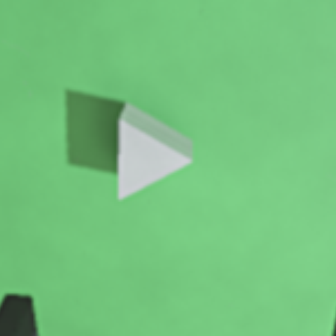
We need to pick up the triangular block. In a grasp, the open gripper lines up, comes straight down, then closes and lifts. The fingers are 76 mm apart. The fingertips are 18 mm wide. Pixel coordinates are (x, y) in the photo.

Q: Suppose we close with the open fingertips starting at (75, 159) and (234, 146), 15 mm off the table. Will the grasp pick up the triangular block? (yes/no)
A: yes
